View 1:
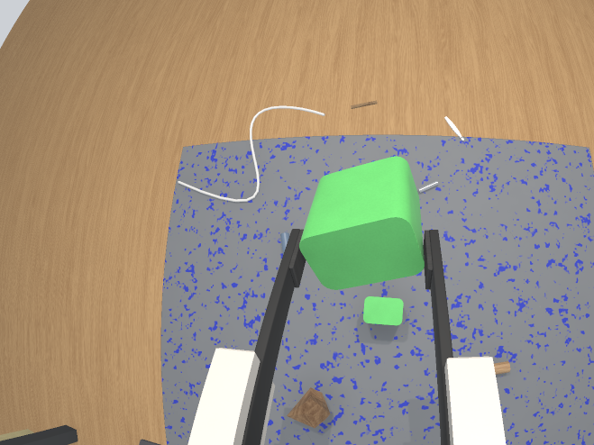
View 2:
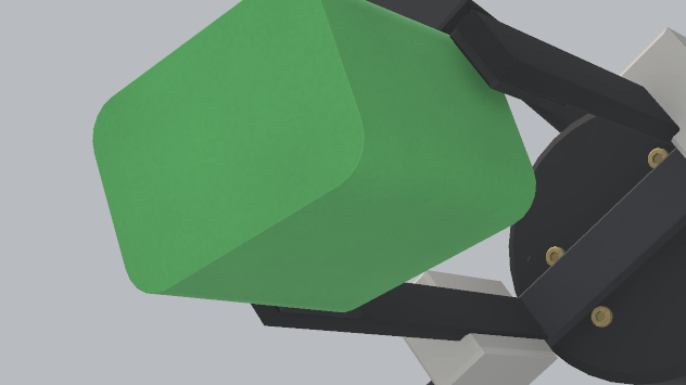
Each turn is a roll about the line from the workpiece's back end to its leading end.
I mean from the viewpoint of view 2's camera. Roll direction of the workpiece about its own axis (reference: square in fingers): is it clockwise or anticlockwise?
clockwise
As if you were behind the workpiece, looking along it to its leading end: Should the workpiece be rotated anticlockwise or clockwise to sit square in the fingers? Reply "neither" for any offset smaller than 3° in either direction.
clockwise
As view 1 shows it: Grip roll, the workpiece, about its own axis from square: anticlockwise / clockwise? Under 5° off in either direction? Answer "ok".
anticlockwise
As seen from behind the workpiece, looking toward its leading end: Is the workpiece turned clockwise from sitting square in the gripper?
no
